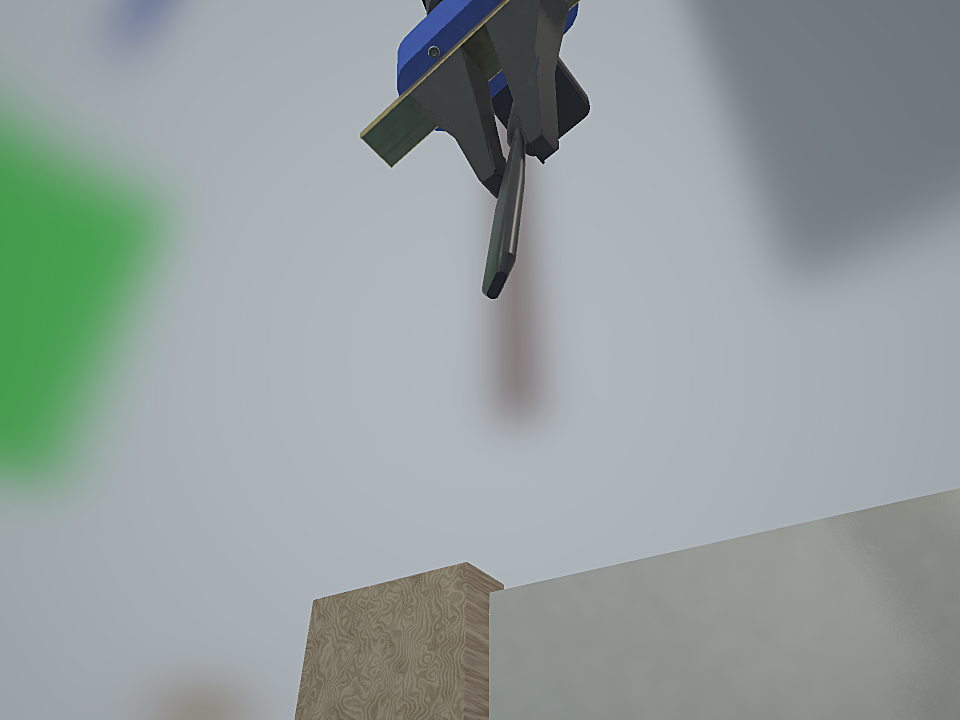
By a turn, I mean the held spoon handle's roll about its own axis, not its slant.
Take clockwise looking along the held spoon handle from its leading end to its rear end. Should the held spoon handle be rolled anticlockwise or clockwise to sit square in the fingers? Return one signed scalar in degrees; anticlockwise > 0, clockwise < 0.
-31
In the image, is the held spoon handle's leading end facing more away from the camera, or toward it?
toward
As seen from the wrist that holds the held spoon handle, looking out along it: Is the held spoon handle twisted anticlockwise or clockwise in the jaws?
clockwise
